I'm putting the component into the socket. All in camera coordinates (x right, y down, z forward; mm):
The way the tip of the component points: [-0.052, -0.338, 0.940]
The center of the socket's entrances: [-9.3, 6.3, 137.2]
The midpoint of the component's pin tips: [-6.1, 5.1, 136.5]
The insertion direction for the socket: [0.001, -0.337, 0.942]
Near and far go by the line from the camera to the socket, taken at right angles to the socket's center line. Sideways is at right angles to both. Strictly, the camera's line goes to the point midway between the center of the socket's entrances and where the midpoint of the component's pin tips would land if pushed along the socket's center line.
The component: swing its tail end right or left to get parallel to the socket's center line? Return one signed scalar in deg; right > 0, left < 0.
-3
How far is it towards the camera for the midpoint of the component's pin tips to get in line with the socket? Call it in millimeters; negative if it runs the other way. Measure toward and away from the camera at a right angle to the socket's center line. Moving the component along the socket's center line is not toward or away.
-1.8
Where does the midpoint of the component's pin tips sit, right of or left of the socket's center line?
right
